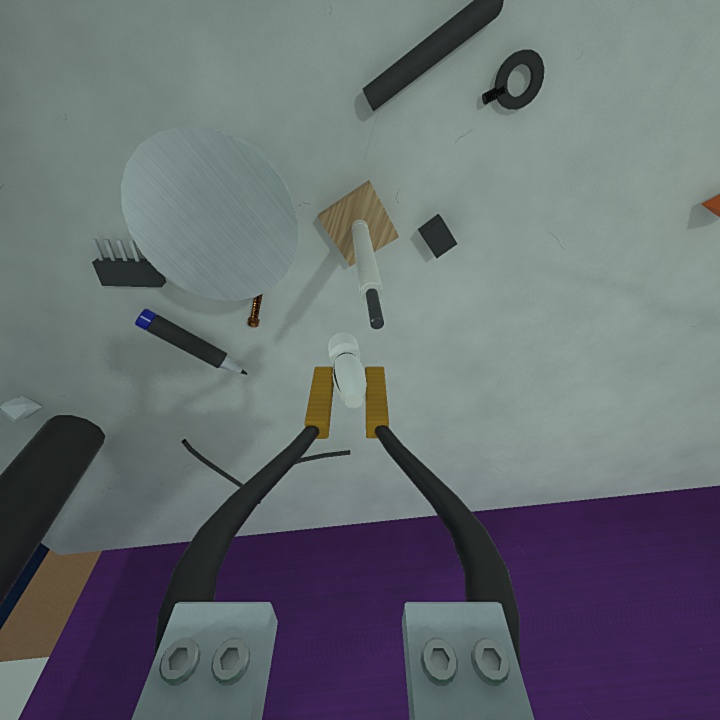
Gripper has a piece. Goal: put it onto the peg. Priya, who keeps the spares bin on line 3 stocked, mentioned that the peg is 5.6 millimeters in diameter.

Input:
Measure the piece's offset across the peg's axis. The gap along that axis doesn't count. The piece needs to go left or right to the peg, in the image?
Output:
Right
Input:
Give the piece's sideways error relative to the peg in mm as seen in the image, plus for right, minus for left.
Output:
-14 mm
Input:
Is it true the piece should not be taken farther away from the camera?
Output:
Yes
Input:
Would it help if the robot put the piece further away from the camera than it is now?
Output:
No
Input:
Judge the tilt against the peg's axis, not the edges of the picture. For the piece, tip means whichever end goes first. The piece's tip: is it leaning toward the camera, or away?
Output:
away
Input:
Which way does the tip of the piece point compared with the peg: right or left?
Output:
Left
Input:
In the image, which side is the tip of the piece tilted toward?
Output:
Left
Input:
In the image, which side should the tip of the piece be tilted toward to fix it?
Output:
Right
